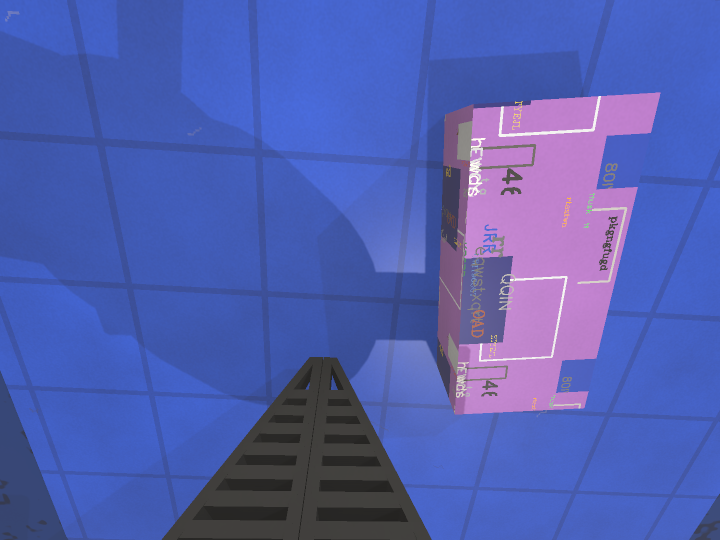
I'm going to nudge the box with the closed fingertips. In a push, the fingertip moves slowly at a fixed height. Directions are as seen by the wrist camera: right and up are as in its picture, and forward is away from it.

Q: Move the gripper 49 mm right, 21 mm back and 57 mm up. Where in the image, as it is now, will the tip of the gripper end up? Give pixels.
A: (492, 177)

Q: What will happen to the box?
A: It slides, and turns clockwise by about 15° (seen from above).
